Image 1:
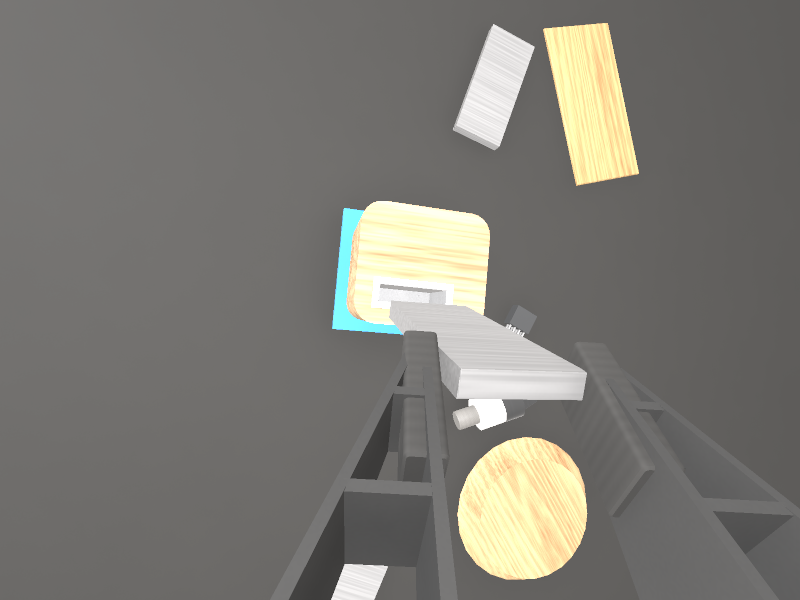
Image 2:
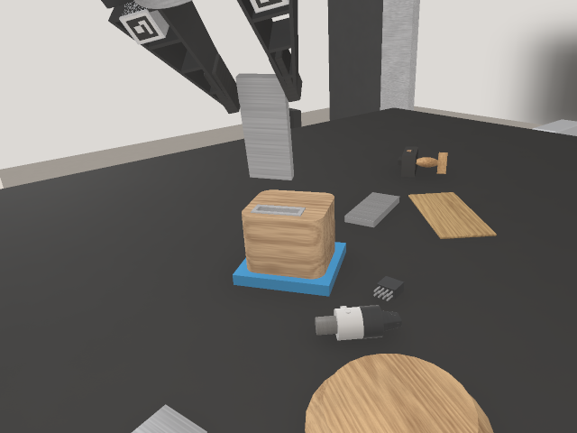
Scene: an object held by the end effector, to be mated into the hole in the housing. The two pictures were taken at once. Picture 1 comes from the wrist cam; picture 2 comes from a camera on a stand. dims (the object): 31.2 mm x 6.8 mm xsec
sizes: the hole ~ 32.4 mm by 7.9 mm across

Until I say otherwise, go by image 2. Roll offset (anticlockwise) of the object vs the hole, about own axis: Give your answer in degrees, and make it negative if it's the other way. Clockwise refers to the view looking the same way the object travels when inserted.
+1

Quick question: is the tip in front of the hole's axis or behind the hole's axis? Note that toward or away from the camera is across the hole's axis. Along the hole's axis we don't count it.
In front

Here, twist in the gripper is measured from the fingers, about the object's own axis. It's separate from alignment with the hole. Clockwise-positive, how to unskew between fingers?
-2°

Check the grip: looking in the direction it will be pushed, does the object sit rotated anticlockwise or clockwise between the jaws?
It sits rotated clockwise between the jaws.

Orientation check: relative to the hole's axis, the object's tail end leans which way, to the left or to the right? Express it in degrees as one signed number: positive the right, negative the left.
-2

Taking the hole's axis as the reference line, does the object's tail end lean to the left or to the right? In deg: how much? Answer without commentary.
Left, 2°

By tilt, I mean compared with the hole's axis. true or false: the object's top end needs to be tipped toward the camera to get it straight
false

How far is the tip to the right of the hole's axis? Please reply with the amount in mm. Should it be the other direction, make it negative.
-2.9
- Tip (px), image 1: [428, 311]
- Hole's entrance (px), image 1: [413, 295]
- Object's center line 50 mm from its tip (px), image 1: [480, 351]
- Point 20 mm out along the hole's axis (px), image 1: [425, 294]
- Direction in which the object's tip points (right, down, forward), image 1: [-0.22, -0.19, 0.96]
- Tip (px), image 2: [271, 176]
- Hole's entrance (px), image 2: [278, 209]
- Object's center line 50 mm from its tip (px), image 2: [264, 110]
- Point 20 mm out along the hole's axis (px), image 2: [276, 184]
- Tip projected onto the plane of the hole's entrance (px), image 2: [274, 213]
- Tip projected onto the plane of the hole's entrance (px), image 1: [411, 310]
